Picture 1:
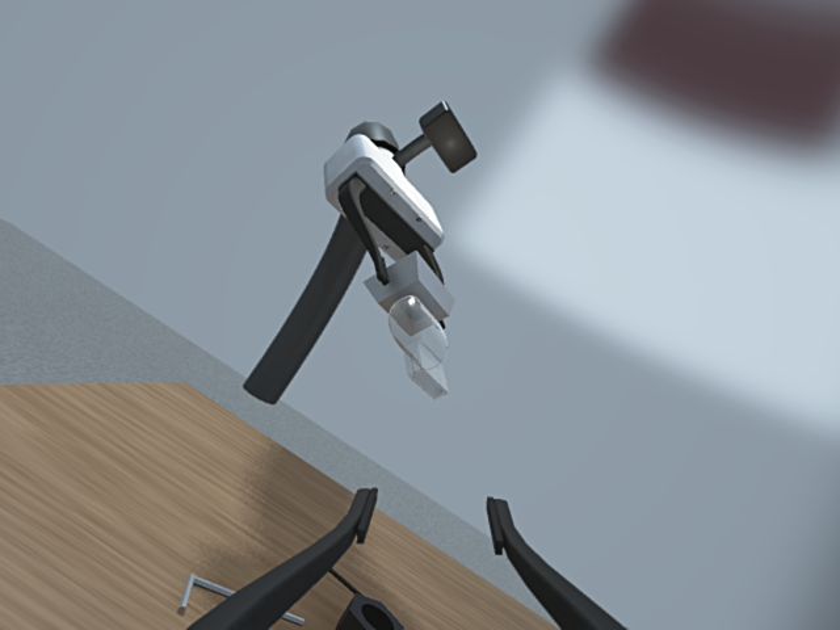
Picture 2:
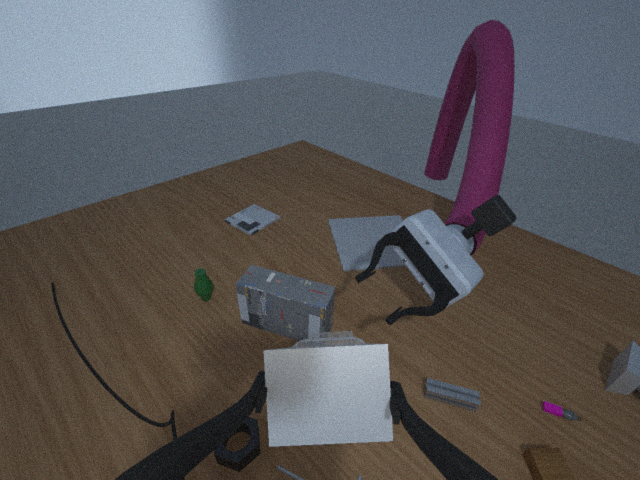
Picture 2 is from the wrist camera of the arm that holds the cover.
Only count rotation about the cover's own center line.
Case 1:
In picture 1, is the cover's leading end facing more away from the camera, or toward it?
Toward

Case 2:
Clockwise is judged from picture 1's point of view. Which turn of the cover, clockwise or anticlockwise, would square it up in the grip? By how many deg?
Anticlockwise, 7 degrees
